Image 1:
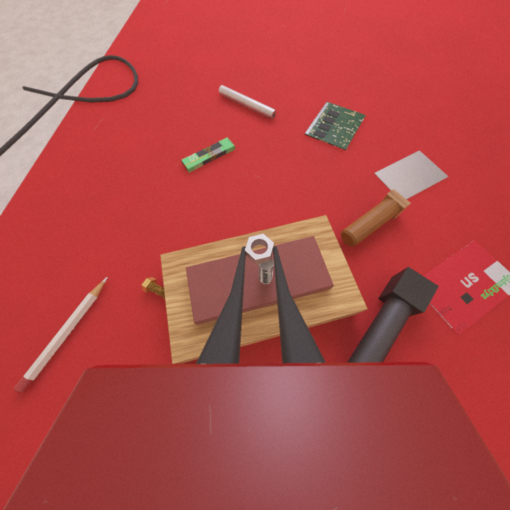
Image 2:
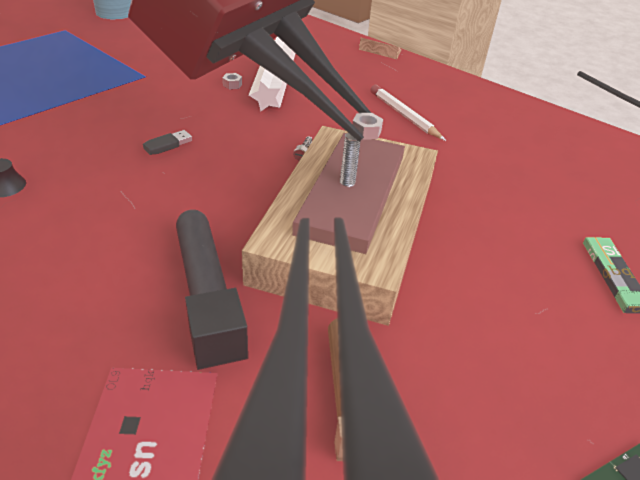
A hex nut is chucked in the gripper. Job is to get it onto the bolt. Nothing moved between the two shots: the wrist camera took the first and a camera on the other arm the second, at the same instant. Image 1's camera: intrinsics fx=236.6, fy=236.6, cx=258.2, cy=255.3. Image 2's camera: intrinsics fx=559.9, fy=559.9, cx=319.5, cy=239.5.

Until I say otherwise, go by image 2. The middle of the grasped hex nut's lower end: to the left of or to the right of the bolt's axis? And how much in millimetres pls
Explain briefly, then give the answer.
Leading end at (366, 132), bolt at (353, 135)
Gap along the axis ≈ 2.6 mm
Pushed straight on, it lands at (365, 136)
Its miss has a component of 12.6 px to the right
Scale that way ≈ 1.68 px/mm
Offset = 12.6 / 1.68 = 7.5 mm
Answer: right, 7.5 mm
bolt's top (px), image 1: (266, 262)
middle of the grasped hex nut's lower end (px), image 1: (259, 252)
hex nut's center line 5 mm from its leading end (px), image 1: (259, 248)
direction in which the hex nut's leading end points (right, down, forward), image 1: [0.03, 0.40, 0.91]
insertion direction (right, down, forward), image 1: [0.02, 0.39, 0.92]
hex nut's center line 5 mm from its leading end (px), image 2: (367, 125)
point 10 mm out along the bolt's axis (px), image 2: (354, 120)
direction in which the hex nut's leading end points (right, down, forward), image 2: [-0.08, 0.75, 0.65]
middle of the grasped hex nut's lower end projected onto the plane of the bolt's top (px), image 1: (259, 253)
